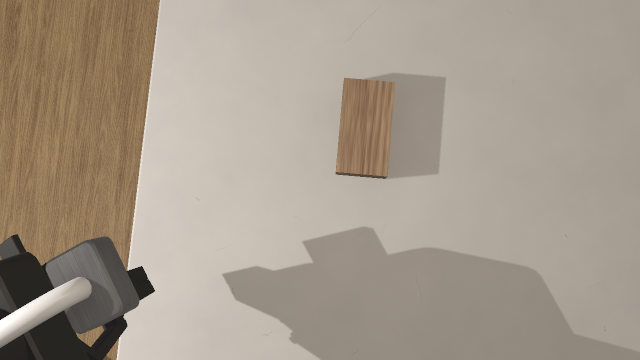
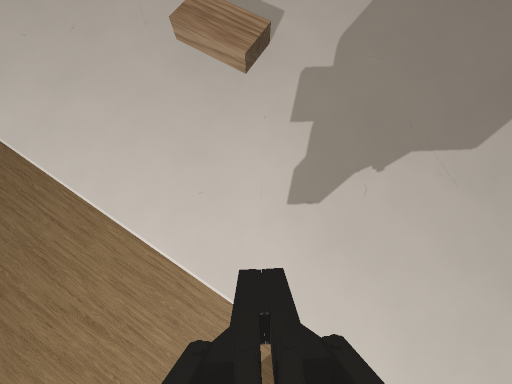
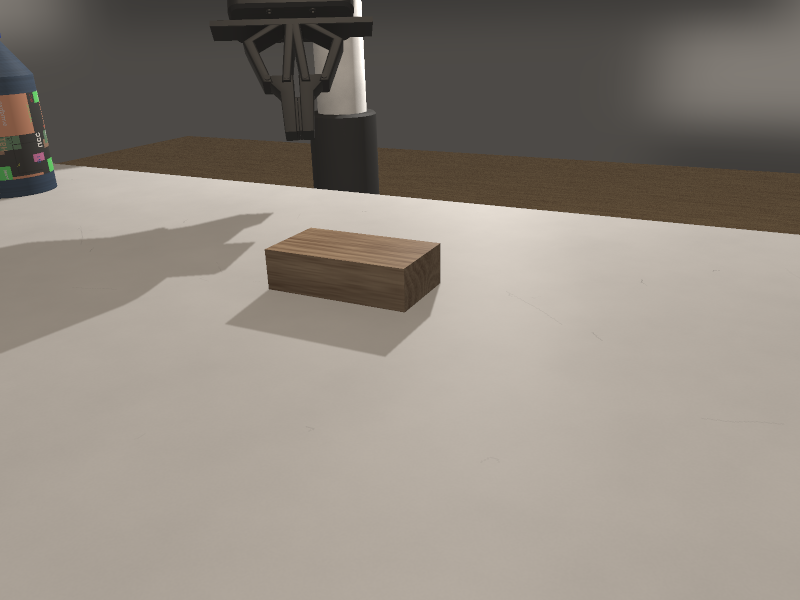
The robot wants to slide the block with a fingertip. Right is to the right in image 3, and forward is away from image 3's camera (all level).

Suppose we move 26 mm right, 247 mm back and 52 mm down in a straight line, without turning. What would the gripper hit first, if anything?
The block
